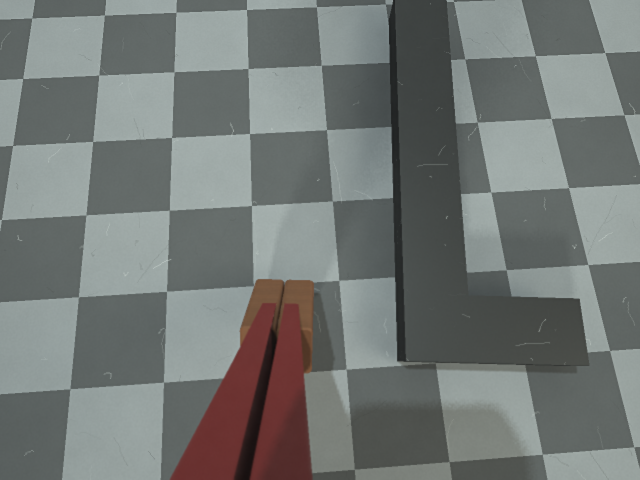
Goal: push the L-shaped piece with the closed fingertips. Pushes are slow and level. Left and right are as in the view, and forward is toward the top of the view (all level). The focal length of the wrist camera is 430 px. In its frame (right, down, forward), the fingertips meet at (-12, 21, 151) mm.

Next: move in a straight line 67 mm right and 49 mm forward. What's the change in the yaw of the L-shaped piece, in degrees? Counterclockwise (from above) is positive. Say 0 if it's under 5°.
0

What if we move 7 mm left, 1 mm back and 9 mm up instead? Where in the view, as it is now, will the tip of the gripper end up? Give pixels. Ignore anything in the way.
(262, 295)
